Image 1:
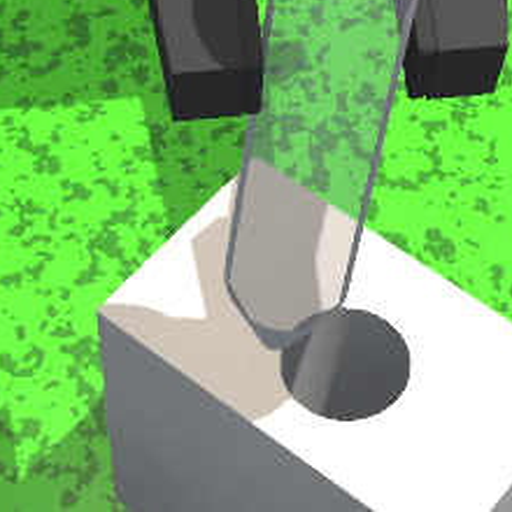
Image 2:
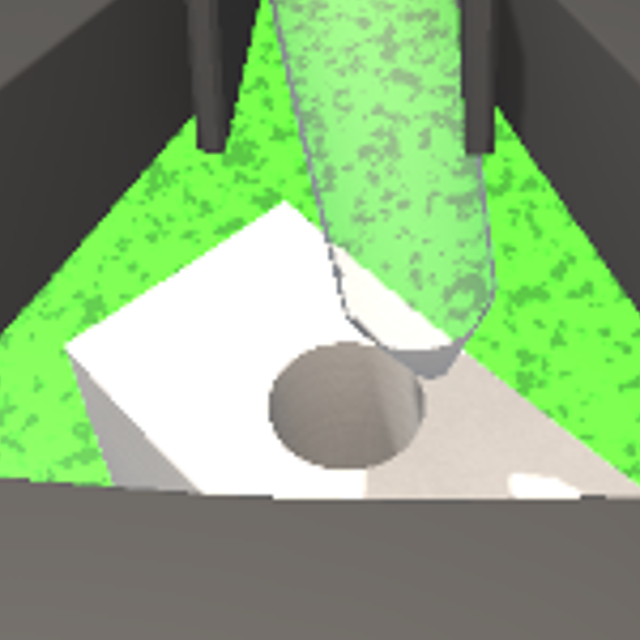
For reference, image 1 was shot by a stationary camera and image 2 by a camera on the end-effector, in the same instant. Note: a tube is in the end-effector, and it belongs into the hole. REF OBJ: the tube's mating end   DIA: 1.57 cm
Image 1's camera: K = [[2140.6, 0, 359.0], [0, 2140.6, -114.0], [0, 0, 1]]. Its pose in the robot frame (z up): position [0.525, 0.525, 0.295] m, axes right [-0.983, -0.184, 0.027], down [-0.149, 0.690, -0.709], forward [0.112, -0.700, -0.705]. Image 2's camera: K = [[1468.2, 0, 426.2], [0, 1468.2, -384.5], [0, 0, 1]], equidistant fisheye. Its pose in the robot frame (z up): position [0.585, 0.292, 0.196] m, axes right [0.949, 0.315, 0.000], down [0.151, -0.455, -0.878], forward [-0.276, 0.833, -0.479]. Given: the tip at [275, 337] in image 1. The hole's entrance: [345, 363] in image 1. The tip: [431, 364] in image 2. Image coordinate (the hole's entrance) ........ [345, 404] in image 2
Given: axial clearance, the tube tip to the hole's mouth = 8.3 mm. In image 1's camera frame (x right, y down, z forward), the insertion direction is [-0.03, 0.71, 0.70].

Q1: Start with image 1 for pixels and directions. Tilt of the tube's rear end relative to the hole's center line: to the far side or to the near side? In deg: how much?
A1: 1 degree to the near side
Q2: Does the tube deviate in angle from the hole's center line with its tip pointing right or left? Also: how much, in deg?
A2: 6 degrees left
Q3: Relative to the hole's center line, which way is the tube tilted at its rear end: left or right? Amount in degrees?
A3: 6 degrees right
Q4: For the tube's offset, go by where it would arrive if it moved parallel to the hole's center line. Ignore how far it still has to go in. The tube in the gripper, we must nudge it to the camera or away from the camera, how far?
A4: Away from the camera, 1.6 mm.
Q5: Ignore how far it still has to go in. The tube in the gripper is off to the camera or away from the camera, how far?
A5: To the camera, 1.6 mm.
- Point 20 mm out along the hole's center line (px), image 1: [349, 275]
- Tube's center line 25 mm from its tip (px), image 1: [296, 226]
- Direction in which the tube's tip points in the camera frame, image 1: [-0.13, 0.69, 0.71]
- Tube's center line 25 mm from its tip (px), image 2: [405, 220]
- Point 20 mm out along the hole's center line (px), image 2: [338, 306]
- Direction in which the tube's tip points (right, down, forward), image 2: [0.10, 0.89, 0.44]
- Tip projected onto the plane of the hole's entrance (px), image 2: [431, 402]
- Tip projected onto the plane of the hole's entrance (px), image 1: [275, 372]
